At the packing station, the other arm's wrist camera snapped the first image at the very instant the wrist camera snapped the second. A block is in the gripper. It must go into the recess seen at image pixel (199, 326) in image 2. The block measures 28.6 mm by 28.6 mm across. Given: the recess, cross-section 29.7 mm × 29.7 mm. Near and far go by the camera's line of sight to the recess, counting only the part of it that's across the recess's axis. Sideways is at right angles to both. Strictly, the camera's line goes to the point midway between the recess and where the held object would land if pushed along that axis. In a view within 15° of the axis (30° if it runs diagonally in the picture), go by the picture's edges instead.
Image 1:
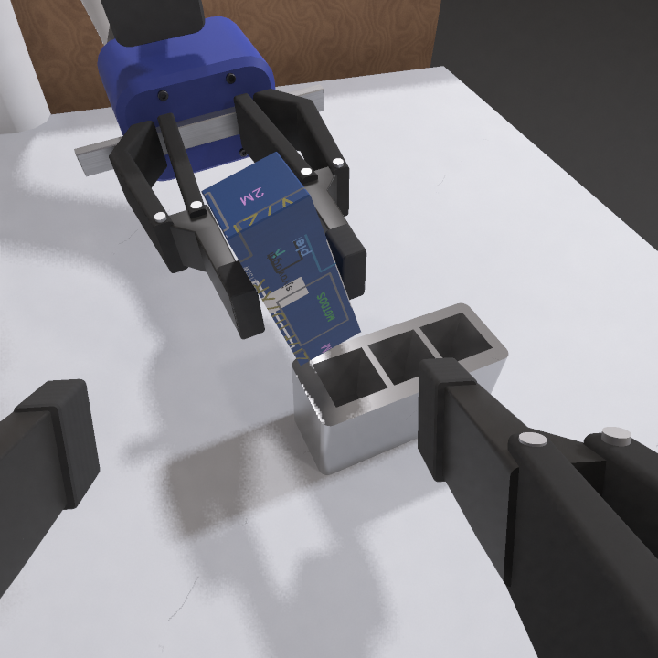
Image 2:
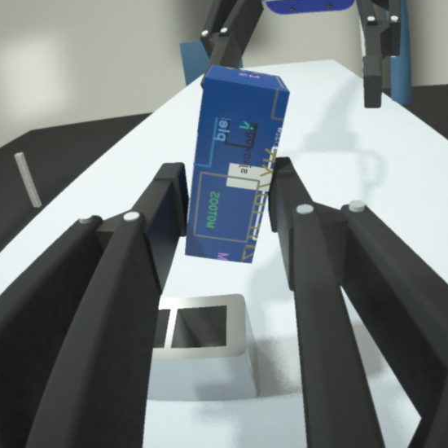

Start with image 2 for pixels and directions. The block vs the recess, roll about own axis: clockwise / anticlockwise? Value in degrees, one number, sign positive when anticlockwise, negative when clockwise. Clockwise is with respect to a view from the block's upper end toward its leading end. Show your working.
Across its leading end, its midline runs from (189, 235) to (249, 243)
Matched to the recess, that would run from (189, 235) to (249, 243)
So it's rolled about 0°
Final answer: 0
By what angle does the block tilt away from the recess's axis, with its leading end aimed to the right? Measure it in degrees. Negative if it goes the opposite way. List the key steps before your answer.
Leading end at (219, 240)
50 mm back along its center line: (235, 139)
If it were straight, that would be at (197, 137)
The difference has a component of 35.5 px to the right
At about 2.52 px/mm, that's 35.5 / 2.52 = 14.1 mm
Its upper end leans asin(14.1 / 50) = 16° that way, so its leading end points to the left
Final answer: -16
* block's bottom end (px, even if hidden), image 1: (317, 326)
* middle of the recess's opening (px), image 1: (349, 376)
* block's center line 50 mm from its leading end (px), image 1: (278, 246)
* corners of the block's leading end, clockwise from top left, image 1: (277, 320), (331, 290), (359, 332), (301, 365)
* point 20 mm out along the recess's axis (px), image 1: (351, 352)
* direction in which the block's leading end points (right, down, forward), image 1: [0.25, 0.56, 0.79]
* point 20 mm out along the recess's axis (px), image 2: (190, 303)
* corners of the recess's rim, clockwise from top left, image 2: (177, 308), (226, 305), (226, 346), (170, 348)
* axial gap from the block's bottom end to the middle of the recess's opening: 54.7 mm
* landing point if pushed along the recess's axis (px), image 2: (238, 315)
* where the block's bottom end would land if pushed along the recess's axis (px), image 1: (316, 398)
